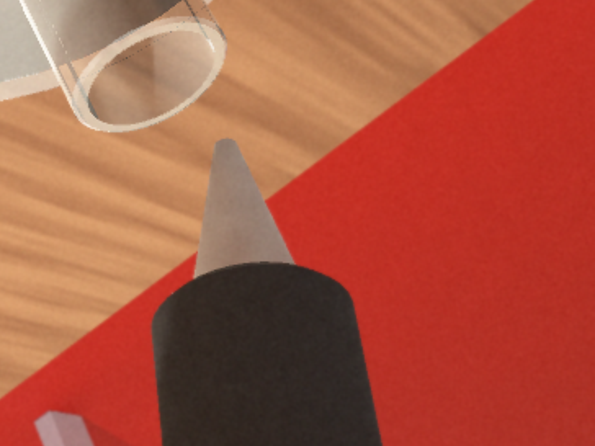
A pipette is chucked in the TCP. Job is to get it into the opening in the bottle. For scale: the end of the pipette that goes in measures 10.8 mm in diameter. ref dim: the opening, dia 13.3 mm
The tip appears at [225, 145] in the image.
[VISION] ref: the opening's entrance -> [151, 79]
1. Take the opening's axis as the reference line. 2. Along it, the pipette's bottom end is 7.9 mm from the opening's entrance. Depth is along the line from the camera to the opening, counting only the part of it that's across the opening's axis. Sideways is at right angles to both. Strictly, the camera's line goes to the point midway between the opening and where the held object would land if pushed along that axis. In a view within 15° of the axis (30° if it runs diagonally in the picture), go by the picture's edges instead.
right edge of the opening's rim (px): [212, 45]
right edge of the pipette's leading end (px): [236, 142]
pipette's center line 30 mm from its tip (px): [265, 419]
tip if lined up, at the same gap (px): [184, 140]
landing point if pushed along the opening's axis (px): [192, 85]
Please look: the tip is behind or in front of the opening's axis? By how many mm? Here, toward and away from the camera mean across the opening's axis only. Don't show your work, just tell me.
behind, 4.5 mm
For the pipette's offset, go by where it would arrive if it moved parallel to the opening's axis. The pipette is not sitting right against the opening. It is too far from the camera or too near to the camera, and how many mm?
Too far from the camera, by 4.5 mm.
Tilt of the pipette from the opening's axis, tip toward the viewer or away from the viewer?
away
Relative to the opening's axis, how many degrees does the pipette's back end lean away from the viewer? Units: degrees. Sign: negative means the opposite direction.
-11
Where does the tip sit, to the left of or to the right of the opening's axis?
right
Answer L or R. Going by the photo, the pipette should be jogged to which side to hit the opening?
L
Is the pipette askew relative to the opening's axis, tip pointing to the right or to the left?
right
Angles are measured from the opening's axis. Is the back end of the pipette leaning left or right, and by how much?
Left, 16°
